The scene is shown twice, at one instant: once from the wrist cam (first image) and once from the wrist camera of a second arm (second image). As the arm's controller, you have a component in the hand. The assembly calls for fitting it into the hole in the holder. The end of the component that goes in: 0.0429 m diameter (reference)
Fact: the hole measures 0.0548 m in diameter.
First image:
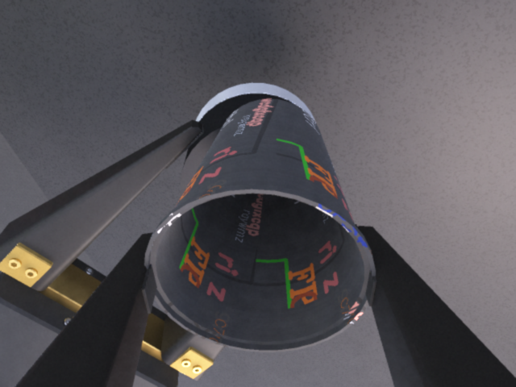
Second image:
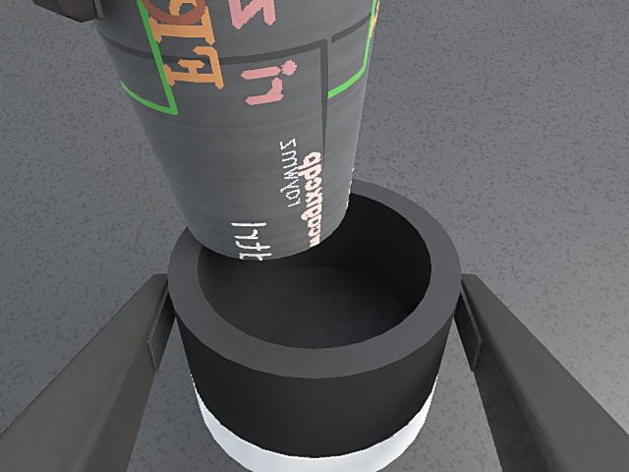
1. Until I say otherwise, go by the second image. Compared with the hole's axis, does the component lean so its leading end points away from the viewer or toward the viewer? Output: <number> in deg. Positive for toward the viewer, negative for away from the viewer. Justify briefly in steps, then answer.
If it were straight, the component would be seen about 54° from end-on
It's seen about 49° from end-on
Its back end leans 54 - 49 = 5° toward the viewer, so its leading end points away from the viewer
Answer: -5

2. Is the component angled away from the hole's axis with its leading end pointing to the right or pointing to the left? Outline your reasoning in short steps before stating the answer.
Leading end at (266,199)
30 mm back along its center line: (252,97)
If it were straight, that would be at (258,91)
The difference has a component of 5.6 px to the left
At about 4.49 px/mm, that's 5.6 / 4.49 = 1.2 mm
Its back end leans asin(1.2 / 30) = 2° that way, so its leading end points to the right
Answer: Right

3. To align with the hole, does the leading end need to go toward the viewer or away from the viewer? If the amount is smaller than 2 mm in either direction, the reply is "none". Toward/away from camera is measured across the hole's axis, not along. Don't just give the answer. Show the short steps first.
The second image: leading end at (266,199), hole at (314,254)
The first image: leading end at (270,147), hole at (257,190)
Let g be the gap along the axis, d the offset away from the second image's camera, and s the offset to the right in the second image
s ≈ -11.4 mm
In the second image it looks 14.5 mm out along the axis: 0.74 g + 0.67 d + 0.04 s = 14.5
In the first image it looks -17.5 mm out along the axis: 0.54 g - 0.59 d + 0.59 s = -17.5
Solving: g = 2.0 mm, d = 20.1 mm
Answer: Toward
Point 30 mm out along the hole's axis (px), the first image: (258,232)
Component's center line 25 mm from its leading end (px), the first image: (267,181)
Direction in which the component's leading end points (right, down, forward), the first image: [0.07, -0.57, 0.82]
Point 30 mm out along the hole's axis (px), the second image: (314,143)
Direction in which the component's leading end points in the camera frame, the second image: [0.04, 0.70, 0.71]
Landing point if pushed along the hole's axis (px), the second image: (266,206)
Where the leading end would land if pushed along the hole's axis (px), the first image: (270,145)
